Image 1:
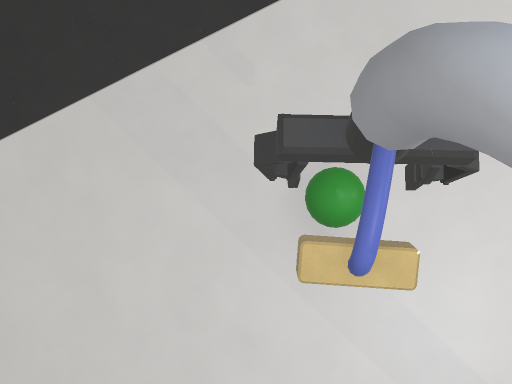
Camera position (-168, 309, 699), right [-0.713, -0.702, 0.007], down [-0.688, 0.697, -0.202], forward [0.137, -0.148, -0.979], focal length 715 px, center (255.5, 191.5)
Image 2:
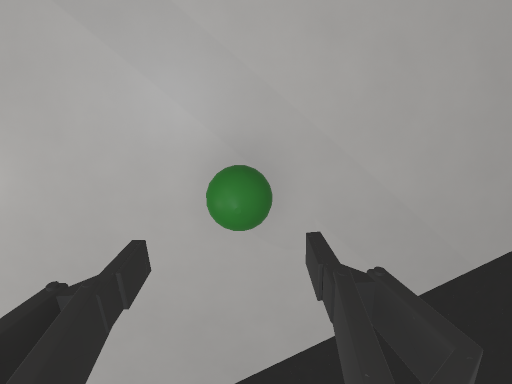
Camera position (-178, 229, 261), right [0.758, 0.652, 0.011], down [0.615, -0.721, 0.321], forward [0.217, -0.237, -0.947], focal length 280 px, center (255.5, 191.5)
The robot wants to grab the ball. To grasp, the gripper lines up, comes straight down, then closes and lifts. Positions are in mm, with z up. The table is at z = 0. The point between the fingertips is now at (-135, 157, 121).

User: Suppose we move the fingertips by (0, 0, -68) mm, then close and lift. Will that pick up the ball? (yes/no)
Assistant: no

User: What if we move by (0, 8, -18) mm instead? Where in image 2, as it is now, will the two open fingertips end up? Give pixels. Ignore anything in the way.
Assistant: (165, 231) and (309, 225)
